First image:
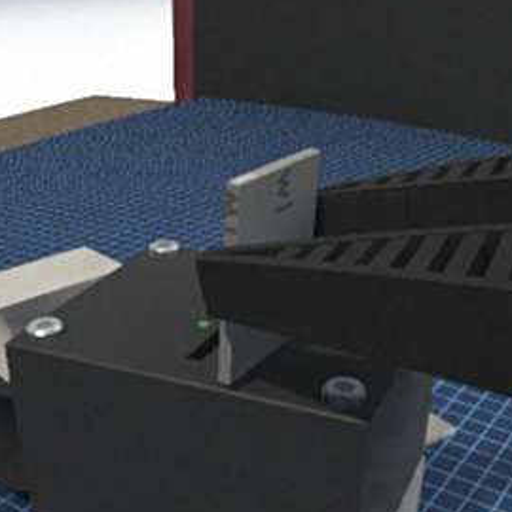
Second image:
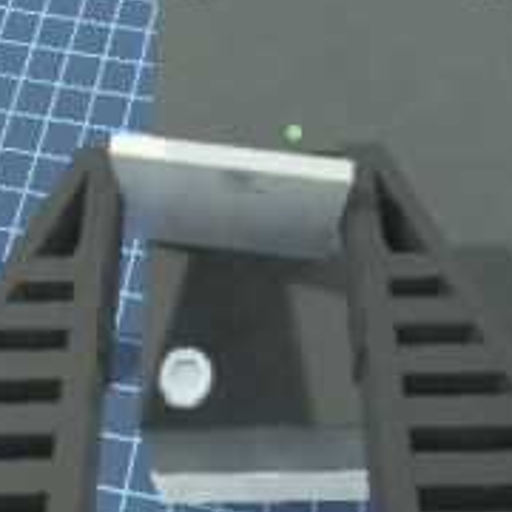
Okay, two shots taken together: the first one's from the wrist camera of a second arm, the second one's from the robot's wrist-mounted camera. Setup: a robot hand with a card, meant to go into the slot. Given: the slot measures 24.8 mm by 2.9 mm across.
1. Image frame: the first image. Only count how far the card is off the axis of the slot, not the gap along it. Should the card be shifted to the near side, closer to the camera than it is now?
No

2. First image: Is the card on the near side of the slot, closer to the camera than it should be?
Yes

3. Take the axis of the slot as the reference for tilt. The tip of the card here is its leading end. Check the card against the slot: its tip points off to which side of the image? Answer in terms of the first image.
Left

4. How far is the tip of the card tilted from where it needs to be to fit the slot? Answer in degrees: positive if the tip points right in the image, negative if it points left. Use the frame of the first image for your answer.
-3°

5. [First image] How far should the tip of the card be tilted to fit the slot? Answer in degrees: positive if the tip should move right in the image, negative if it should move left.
+3°

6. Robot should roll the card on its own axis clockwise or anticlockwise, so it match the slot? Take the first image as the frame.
anticlockwise

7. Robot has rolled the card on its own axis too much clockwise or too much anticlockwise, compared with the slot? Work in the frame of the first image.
clockwise

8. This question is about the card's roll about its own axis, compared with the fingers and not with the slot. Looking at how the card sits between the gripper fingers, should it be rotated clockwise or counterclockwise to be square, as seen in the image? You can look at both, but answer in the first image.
Counterclockwise

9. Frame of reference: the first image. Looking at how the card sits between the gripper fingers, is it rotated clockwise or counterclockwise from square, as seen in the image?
Clockwise

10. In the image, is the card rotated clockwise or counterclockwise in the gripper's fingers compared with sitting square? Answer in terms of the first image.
clockwise

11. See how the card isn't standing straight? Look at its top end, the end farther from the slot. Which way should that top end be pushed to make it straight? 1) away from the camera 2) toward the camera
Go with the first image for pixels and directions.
1

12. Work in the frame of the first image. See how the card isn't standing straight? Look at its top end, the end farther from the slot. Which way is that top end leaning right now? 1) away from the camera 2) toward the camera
2

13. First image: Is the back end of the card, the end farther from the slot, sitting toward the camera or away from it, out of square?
Toward the camera

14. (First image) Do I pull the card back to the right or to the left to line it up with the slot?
left

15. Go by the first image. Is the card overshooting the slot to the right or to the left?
right
